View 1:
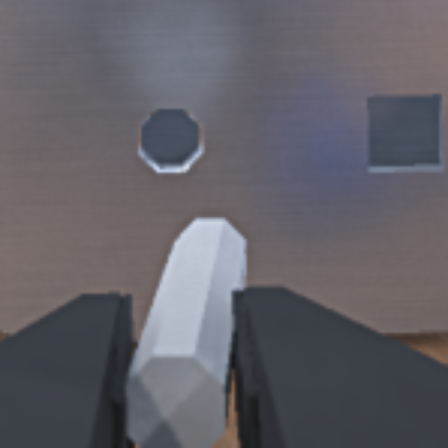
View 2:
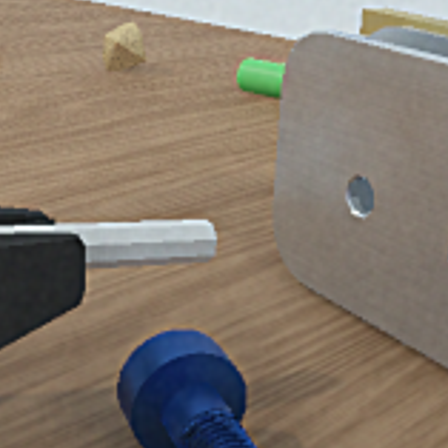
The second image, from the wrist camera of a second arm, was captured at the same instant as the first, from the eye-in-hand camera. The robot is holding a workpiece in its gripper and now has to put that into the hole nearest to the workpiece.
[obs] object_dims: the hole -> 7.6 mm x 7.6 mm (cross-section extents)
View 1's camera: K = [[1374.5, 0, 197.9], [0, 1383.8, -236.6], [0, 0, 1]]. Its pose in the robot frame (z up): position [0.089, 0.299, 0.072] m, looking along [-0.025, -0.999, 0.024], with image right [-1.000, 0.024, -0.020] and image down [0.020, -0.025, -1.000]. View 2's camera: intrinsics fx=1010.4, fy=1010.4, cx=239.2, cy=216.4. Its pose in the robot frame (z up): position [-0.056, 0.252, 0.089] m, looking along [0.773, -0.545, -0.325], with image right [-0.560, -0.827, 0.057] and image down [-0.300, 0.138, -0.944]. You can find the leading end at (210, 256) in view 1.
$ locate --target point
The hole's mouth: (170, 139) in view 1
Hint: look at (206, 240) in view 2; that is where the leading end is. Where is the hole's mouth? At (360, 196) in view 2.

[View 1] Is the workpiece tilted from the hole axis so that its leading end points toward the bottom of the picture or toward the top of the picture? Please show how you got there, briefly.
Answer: Leading end at (210, 256)
30 mm back along its center line: (188, 349)
If it were straight, that would be at (223, 382)
The difference has a component of 32.6 px toward the top of the picture
At about 12.85 px/mm, that's 32.6 / 12.85 = 2.5 mm
Its rear end leans asin(2.5 / 30) = 5° that way, so its leading end points toward the bottom of the picture
Answer: down

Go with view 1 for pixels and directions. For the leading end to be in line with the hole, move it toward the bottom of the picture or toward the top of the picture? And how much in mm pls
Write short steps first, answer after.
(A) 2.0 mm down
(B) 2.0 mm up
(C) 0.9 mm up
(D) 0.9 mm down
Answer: Leading end at (210, 256), hole at (170, 139)
Gap along the axis ≈ 39.2 mm
Pushed straight in, it lands at (200, 155)
Its miss has a component of 15.9 px toward the bottom of the picture
Scale that way ≈ 7.83 px/mm
Offset = 15.9 / 7.83 = 2.0 mm
Answer: B

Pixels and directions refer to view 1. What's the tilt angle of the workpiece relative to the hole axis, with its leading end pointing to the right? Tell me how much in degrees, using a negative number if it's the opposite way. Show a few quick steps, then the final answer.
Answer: Leading end at (210, 256)
30 mm back along its center line: (188, 349)
If it were straight, that would be at (223, 382)
The difference has a component of 34.5 px to the left
At about 12.62 px/mm, that's 34.5 / 12.62 = 2.7 mm
Its rear end leans asin(2.7 / 30) = 5° that way, so its leading end points to the right
Answer: 5

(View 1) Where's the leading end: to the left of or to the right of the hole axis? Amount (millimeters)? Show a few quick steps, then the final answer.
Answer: Leading end at (210, 256), hole at (170, 139)
Gap along the axis ≈ 39.2 mm
Pushed straight in, it lands at (200, 155)
Its miss has a component of 30.1 px to the right
Scale that way ≈ 7.73 px/mm
Offset = 30.1 / 7.73 = 3.9 mm
Answer: 3.9 mm right

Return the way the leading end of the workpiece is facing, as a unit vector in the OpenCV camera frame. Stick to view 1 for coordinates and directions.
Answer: [0.07, 0.11, 0.99]

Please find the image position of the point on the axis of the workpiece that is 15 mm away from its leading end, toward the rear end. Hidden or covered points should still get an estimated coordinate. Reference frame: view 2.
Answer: (129, 244)

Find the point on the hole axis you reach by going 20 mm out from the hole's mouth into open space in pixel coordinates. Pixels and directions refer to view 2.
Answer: (280, 209)

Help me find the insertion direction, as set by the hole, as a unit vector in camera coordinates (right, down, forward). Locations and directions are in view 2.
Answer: [0.83, -0.14, 0.55]

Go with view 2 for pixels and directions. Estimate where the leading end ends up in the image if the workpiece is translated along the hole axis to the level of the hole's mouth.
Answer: (371, 211)

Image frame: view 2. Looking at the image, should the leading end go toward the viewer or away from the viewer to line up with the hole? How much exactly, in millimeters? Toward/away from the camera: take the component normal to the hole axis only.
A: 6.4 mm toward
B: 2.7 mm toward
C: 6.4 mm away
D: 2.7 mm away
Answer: D

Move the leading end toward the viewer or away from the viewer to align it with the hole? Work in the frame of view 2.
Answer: away
